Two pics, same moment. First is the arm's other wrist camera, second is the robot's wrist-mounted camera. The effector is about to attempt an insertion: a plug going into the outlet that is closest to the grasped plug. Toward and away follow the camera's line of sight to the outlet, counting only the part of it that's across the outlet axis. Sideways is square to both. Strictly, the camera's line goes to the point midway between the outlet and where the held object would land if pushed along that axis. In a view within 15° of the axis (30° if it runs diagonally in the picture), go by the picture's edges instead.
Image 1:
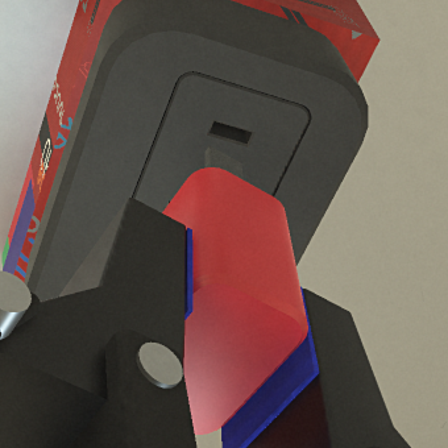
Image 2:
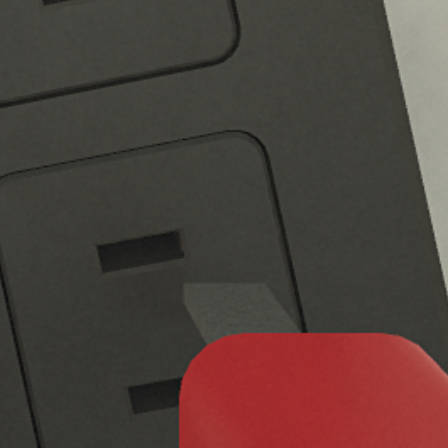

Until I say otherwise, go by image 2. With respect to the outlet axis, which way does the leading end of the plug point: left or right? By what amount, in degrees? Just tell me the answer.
Left, 3°
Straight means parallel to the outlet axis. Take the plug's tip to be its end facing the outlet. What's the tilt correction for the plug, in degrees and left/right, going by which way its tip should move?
3° right
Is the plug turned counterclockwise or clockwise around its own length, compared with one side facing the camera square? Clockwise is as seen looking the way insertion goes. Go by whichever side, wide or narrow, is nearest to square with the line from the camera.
Clockwise
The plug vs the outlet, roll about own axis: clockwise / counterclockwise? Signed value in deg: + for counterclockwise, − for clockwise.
-12
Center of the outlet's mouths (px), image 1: (218, 163)
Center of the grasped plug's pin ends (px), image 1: (202, 184)
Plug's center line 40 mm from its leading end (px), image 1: (207, 355)
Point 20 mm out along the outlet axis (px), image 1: (229, 228)
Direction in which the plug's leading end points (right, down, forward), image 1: [0.00, -0.48, 0.88]
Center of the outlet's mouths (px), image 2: (156, 325)
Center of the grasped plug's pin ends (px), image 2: (222, 371)
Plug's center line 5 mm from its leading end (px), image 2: (244, 411)
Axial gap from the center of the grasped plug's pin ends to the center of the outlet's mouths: 8.3 mm
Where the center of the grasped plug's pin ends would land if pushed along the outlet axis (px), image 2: (197, 314)
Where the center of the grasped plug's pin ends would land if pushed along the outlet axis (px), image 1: (198, 159)
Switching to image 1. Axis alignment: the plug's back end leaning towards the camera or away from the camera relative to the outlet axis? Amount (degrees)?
Towards, 1°
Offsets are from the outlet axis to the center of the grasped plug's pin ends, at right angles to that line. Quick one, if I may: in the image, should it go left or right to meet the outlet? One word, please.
right
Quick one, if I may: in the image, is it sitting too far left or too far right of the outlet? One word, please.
left
